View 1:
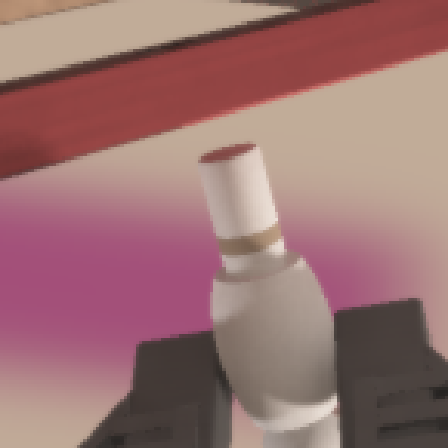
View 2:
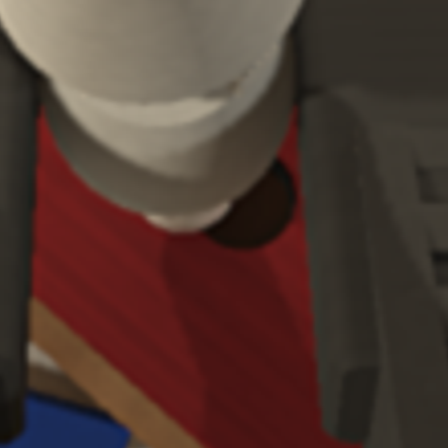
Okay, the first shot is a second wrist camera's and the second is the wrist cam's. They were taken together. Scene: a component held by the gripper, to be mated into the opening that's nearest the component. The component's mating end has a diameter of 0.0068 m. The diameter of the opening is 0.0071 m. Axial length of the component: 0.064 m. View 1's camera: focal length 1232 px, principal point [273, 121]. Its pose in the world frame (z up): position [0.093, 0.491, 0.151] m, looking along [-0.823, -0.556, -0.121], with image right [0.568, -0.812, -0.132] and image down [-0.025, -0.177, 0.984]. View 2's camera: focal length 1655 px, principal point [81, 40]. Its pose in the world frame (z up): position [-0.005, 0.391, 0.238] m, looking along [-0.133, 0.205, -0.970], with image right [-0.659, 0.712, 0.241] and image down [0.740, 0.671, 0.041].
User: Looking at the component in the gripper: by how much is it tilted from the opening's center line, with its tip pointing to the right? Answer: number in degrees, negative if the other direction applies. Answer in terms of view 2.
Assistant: 1
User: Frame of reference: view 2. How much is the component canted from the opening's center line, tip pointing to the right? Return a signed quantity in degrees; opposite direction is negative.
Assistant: 1
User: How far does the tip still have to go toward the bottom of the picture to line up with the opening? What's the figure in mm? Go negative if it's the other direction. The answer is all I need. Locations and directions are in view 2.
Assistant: 0.4
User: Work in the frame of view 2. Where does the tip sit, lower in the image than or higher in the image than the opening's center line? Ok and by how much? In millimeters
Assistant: higher, 0.4 mm
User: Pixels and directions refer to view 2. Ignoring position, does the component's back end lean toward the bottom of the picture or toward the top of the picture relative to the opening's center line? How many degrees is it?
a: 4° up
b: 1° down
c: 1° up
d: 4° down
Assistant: a
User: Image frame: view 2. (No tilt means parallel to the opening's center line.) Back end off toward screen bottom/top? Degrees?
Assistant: Toward screen top, 4°
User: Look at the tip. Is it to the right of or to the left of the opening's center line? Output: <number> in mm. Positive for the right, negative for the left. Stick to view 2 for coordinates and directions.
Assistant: -3.8
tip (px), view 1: [227, 152]
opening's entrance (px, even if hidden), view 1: [180, 112]
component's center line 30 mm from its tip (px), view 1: [294, 408]
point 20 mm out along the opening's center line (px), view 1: [221, 292]
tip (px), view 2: [182, 178]
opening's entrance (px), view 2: [242, 196]
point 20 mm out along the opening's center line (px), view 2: [250, 142]
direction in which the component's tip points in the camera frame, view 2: [0.09, 0.31, 0.95]
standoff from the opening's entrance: 5.3 mm
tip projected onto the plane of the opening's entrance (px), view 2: [183, 191]
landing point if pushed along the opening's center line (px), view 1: [216, 104]
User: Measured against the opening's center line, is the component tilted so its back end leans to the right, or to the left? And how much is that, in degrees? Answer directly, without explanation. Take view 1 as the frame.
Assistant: right, 2°
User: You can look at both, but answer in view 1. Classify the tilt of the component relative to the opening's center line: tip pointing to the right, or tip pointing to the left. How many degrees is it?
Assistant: left, 2°
